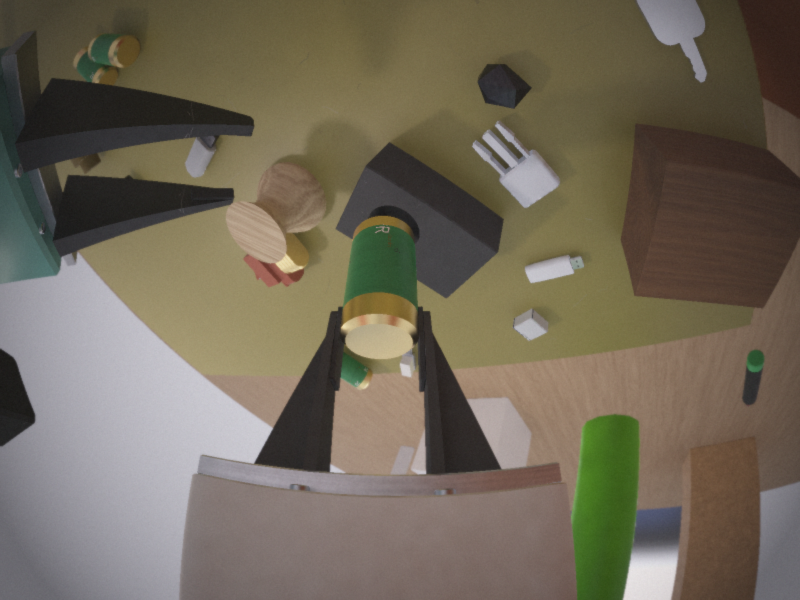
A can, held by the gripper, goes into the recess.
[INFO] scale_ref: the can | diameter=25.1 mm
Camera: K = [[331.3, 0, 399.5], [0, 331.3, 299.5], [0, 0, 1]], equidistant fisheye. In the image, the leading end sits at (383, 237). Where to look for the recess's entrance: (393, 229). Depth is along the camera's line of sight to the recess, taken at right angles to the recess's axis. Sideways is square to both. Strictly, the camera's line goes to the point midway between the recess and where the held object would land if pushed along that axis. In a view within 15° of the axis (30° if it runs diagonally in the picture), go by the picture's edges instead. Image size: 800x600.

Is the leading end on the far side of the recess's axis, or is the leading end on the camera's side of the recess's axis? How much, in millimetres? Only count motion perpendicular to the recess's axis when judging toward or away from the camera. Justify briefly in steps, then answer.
Leading end at (383, 237), recess at (393, 229)
Gap along the axis ≈ 25.2 mm
Pushed straight in, it lands at (403, 206)
Its miss has a component of 25.3 px towards the camera
Scale that way ≈ 1.6 px/mm
Offset = 25.3 / 1.6 = 15.8 mm
So: 15.8 mm to the camera's side
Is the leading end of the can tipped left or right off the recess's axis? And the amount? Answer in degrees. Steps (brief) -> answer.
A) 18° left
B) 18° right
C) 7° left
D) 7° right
Leading end at (383, 237)
30 mm back along its center line: (381, 293)
If it were straight, that would be at (353, 288)
The difference has a component of 26.6 px right
At about 2.86 px/mm, that's 26.6 / 2.86 = 9.3 mm
Its rear end leans asin(9.3 / 30) = 18° that way, so its leading end points left
So: A
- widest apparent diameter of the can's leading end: 51 px
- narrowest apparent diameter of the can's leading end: 39 px
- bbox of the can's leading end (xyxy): [358, 217, 409, 255]
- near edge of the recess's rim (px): (404, 210)
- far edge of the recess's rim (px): (382, 245)
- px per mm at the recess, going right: 2.0
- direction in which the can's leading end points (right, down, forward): [0.00, -0.78, 0.63]
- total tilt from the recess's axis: 19°
